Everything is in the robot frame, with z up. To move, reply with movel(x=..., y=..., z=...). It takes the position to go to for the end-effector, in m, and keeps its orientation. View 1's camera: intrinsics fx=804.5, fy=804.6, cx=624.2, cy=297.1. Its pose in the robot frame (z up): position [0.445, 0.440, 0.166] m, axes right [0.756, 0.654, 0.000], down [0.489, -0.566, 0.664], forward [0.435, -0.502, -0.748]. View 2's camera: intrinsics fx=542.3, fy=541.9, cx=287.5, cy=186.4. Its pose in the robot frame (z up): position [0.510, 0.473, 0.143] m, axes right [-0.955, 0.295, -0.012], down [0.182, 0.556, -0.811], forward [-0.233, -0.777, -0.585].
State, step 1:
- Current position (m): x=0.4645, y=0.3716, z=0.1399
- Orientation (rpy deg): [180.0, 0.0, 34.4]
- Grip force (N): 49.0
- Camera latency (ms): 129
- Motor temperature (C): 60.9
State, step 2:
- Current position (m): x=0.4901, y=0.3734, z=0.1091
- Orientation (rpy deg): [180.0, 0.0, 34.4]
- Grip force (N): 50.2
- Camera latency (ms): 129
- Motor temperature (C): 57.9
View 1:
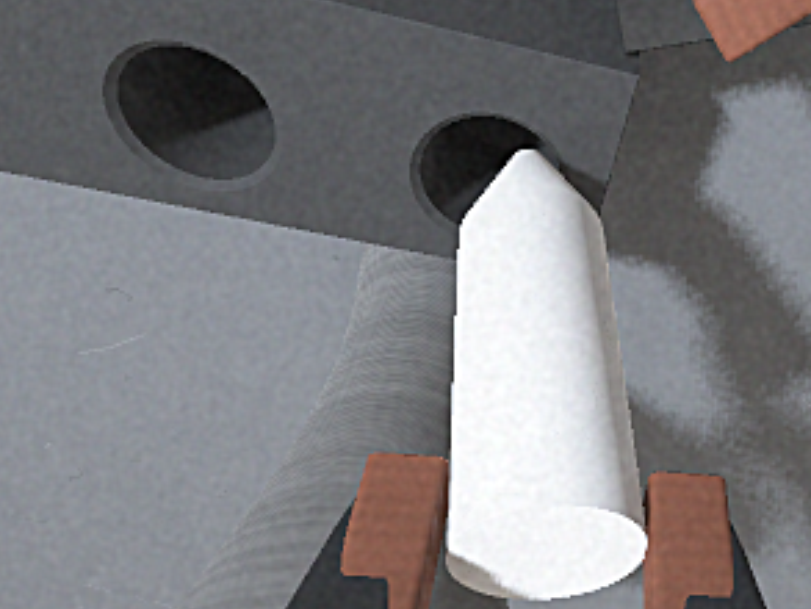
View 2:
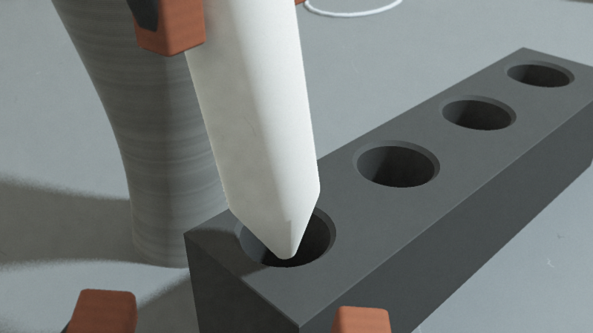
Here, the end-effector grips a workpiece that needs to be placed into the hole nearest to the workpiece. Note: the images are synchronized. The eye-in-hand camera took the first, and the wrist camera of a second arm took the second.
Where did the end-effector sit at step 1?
x=0.4645, y=0.3716, z=0.1399
